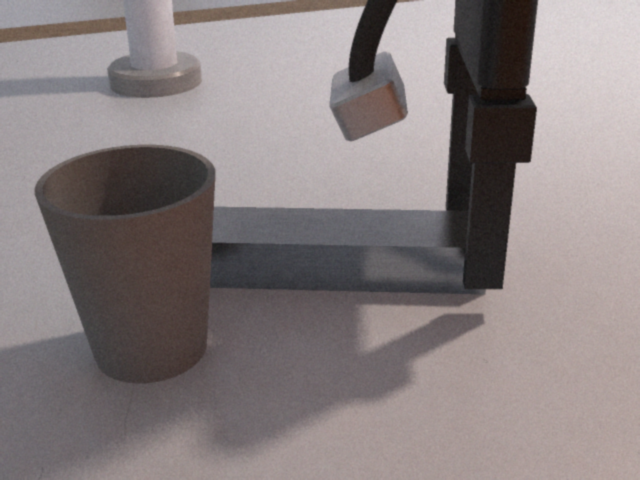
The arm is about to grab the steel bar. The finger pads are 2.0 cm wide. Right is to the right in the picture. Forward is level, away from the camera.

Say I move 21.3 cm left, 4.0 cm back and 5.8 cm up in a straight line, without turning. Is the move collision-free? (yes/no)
no
